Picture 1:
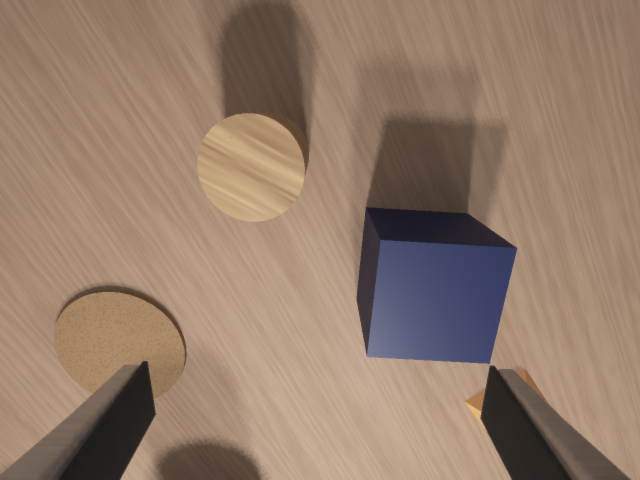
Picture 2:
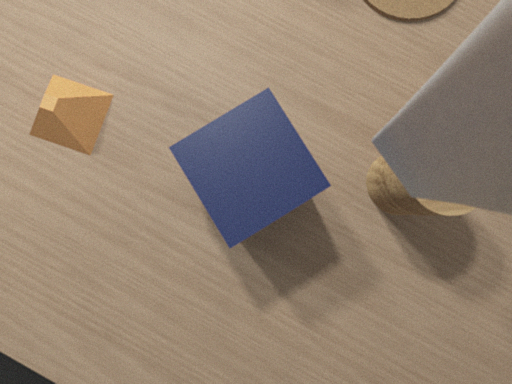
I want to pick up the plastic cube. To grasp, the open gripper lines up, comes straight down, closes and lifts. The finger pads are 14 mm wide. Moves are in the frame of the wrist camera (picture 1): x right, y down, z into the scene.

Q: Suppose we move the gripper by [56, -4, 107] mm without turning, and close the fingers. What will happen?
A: It's held firmly, and lifts cleanly.
